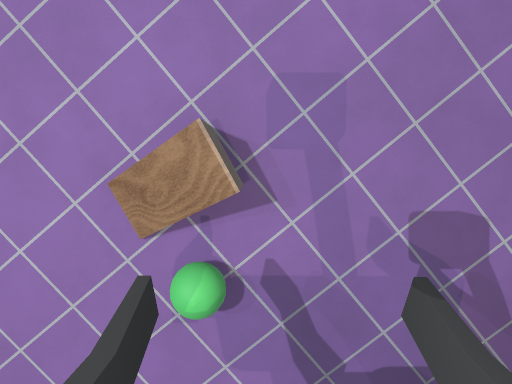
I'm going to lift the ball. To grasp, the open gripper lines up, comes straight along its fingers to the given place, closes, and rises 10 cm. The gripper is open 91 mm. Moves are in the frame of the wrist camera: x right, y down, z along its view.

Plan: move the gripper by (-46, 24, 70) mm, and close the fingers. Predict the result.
It's held firmly, and lifts cleanly.

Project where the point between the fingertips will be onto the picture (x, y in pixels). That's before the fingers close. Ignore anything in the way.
(195, 294)

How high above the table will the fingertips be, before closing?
19 mm
